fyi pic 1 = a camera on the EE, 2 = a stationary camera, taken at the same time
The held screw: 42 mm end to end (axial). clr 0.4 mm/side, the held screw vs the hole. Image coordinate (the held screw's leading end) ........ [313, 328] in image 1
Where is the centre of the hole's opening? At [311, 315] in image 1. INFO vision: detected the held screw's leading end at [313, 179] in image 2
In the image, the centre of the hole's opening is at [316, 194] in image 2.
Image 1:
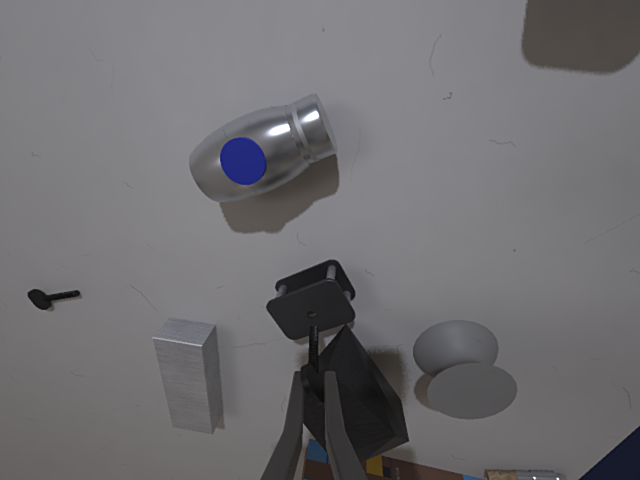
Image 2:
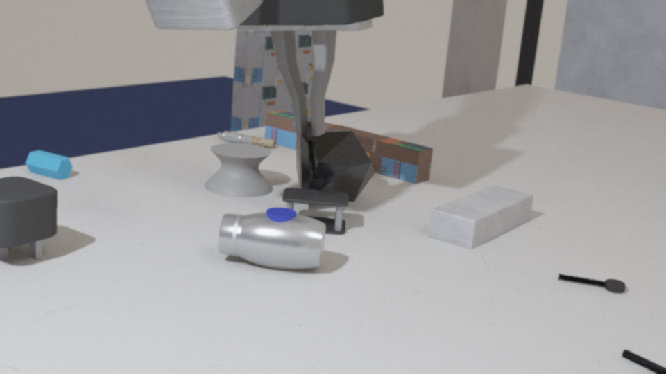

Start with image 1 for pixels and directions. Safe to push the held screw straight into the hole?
Not yet. Swing the held screw's tail end 6 degrees to the left and 5 degrees away from the viewer, pivoting on its leading end. Shift the held screw 2.9 mm to the left and 0.9 mm away from the viewer. Then guide it straight in.
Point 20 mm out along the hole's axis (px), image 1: [305, 340]
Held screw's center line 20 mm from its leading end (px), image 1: [313, 356]
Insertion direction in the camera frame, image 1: [0.11, -0.43, 0.89]
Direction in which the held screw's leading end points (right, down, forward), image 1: [-0.01, -0.37, 0.93]
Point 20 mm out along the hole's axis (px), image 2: [318, 168]
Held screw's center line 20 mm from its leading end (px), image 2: [311, 152]
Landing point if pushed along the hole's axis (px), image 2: [312, 194]
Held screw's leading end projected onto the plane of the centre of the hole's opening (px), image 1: [316, 314]
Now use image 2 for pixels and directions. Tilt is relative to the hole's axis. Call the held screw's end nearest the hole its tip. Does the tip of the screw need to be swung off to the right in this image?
No.
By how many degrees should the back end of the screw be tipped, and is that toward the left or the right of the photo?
8°, toward the right.
